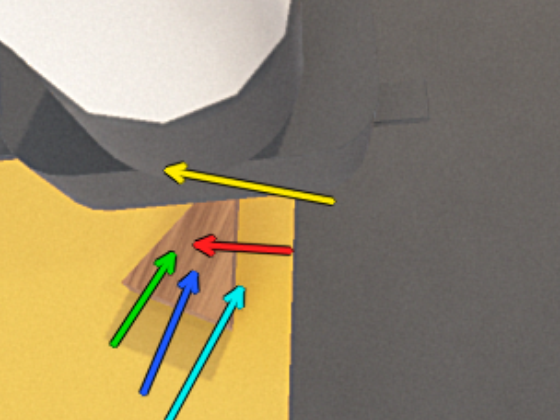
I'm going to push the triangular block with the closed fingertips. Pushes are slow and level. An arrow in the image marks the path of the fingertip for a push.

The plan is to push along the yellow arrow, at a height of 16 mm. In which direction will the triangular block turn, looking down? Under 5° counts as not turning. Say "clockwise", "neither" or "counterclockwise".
counterclockwise
